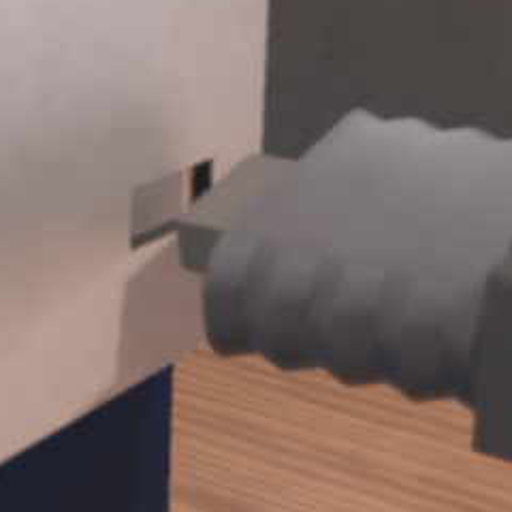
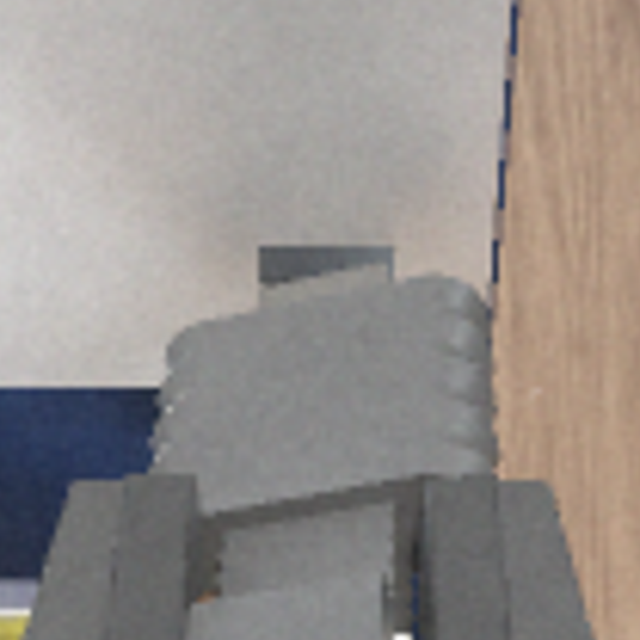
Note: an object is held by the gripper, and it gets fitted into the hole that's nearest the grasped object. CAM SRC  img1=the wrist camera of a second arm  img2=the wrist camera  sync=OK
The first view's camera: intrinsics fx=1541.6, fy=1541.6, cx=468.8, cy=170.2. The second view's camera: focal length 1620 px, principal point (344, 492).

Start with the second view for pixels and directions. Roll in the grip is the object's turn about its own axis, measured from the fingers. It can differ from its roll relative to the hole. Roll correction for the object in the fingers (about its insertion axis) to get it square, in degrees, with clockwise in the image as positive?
16°
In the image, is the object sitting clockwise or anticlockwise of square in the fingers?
anticlockwise
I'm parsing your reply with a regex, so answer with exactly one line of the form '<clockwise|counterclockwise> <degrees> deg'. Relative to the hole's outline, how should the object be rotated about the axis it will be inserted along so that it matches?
clockwise 16 deg
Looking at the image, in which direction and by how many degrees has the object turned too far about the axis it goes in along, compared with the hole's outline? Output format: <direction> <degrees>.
counterclockwise 16
